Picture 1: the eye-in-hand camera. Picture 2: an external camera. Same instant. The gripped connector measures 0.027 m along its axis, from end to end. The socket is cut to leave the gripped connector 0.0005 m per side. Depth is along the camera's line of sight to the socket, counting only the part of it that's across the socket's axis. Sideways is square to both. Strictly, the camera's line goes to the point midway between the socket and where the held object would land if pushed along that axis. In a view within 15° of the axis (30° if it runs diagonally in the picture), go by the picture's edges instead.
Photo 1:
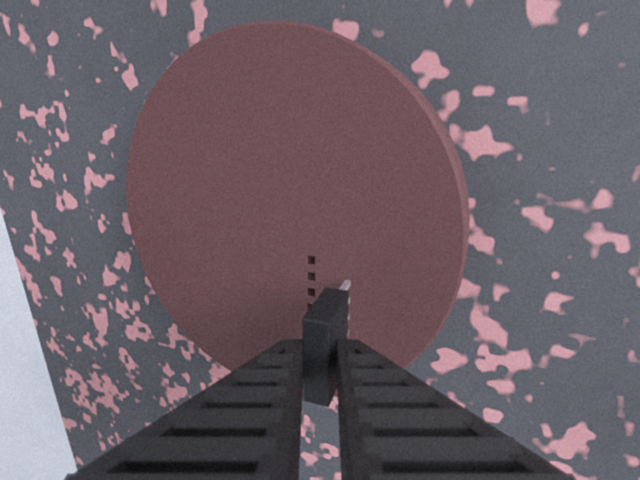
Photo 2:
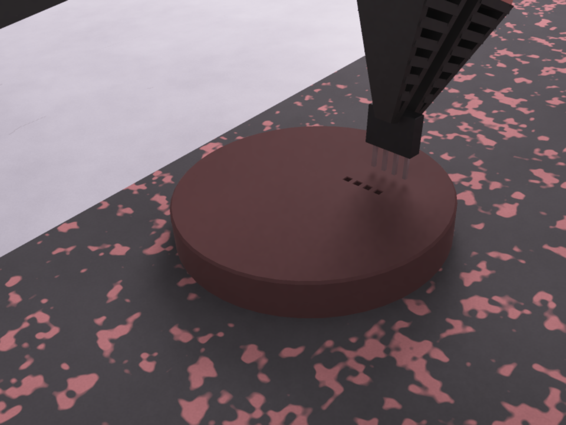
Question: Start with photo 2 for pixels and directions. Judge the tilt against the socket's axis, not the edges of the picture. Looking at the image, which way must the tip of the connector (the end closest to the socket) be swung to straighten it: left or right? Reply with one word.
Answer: right

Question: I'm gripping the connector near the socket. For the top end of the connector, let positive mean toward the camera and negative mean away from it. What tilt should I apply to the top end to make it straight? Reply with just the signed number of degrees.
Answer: 3

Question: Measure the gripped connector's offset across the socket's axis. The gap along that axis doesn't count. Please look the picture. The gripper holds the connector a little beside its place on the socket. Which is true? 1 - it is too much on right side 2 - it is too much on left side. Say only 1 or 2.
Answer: 1

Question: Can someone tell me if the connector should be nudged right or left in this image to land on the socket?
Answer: It should be nudged left.

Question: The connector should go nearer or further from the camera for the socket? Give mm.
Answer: Nearer, 7.5 mm.
